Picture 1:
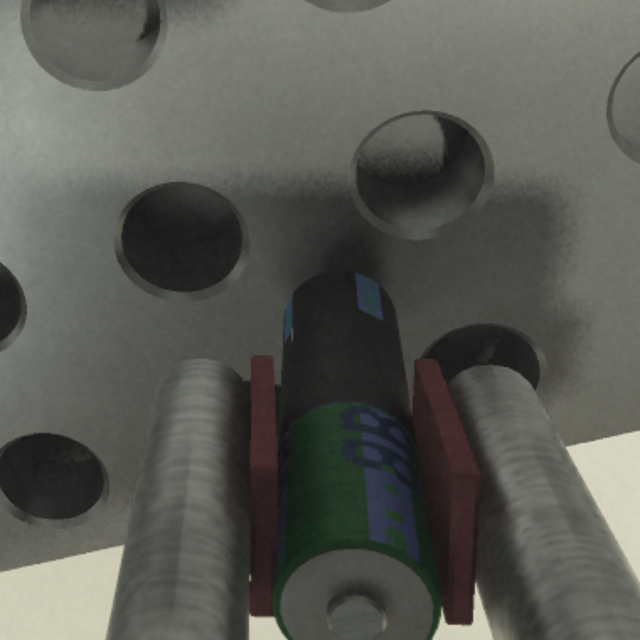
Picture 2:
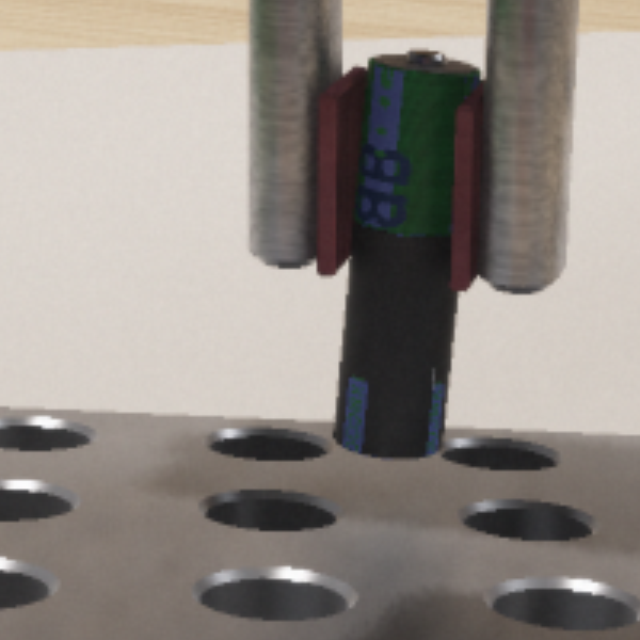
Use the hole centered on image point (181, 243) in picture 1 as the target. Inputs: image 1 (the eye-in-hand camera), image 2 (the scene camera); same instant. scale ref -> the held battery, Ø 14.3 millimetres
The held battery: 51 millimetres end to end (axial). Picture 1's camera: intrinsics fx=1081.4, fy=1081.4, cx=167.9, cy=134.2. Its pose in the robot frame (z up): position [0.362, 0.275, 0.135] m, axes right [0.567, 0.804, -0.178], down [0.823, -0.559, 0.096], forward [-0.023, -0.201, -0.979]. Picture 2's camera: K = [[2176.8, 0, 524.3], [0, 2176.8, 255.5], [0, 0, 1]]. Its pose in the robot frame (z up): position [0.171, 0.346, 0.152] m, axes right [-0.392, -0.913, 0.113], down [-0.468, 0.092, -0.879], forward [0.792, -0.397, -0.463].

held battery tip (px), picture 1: (339, 319)
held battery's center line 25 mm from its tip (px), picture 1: (346, 435)
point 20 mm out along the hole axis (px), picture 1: (170, 328)
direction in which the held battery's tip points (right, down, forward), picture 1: [0.12, -0.34, 0.93]
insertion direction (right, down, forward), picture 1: [0.07, -0.39, 0.92]
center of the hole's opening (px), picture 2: (528, 519)
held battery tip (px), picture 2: (387, 443)
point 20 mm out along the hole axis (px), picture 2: (541, 363)
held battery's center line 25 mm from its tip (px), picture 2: (406, 256)
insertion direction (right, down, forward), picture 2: [-0.08, 0.98, 0.16]
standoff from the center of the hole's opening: 6 mm
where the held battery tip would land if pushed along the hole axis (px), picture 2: (384, 484)
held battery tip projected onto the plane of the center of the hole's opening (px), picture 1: (337, 296)

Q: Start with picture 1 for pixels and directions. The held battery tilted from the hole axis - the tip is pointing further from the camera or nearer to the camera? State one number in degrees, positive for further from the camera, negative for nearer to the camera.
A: 4

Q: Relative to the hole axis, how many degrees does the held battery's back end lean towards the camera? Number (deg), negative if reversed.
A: 4

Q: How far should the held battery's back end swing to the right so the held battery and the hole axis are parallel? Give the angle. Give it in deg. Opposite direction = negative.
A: 3

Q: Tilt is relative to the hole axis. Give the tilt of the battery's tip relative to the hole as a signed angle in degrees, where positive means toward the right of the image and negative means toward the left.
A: +3°

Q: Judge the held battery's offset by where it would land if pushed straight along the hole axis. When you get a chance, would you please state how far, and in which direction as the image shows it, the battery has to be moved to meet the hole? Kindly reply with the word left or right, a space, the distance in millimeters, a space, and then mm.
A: left 21 mm

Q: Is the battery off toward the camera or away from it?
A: away

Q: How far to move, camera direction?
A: 8 mm toward the camera.

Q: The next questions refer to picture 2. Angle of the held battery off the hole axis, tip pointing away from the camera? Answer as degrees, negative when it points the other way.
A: 4
